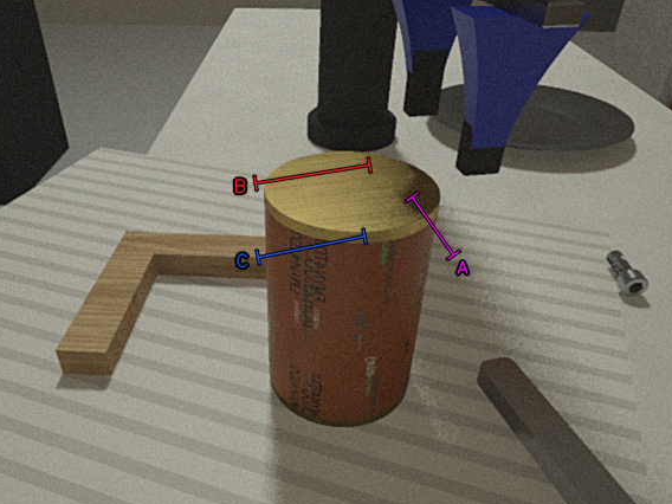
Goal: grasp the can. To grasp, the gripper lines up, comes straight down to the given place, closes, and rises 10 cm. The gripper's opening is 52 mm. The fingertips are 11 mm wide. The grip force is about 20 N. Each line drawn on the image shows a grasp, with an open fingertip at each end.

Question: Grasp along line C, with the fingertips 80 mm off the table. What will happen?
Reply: A finger hits the can on the way in.
